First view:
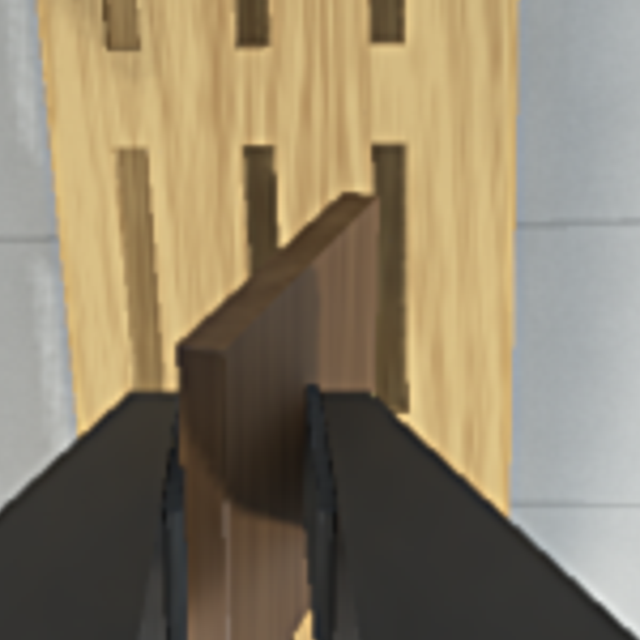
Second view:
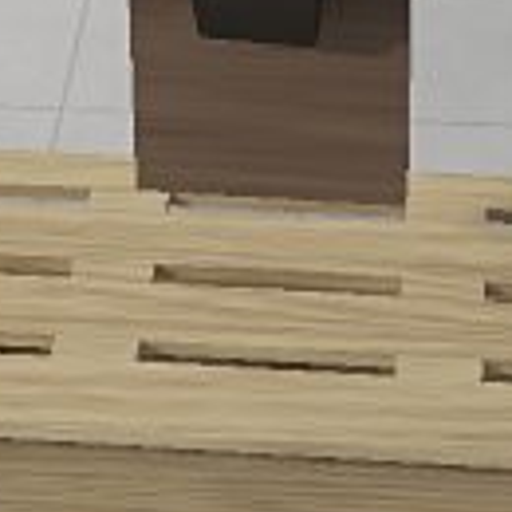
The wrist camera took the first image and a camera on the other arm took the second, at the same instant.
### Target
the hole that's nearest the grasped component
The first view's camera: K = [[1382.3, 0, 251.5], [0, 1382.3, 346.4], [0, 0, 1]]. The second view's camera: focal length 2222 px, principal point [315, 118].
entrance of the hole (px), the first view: [390, 282]
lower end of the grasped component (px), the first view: [358, 351]
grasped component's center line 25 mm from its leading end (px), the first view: [295, 435]
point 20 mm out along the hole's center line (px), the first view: [381, 328]
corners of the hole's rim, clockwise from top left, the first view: [370, 142], [406, 142], [408, 413], [375, 412]
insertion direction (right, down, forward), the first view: [0.15, -0.34, 0.93]
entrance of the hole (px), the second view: [265, 357]
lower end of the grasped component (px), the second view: [272, 192]
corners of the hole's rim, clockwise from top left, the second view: [139, 339], [396, 354], [394, 376], [134, 361]
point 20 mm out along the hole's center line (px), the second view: [264, 260]
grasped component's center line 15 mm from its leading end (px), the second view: [271, 100]
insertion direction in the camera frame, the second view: [0.00, 0.79, 0.61]
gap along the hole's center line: 32 mm
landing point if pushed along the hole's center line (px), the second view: [273, 348]
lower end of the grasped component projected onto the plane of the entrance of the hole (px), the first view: [375, 275]
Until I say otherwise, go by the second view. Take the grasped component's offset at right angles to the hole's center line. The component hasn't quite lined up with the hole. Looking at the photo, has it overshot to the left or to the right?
It has overshot to the right.
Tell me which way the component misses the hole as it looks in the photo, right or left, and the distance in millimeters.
Right, 1 millimeter
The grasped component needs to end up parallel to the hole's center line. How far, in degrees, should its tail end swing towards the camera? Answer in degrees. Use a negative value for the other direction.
11
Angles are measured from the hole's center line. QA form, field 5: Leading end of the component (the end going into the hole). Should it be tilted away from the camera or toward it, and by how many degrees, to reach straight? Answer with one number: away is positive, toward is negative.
11°
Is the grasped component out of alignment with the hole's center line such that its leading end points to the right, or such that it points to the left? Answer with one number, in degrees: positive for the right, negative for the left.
0
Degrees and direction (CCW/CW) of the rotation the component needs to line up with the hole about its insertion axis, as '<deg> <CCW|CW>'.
3 CCW
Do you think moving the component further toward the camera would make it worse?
No
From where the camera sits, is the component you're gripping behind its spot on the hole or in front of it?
Behind
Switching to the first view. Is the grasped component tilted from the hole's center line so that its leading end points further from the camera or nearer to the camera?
nearer
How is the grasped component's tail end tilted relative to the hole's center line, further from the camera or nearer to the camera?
further
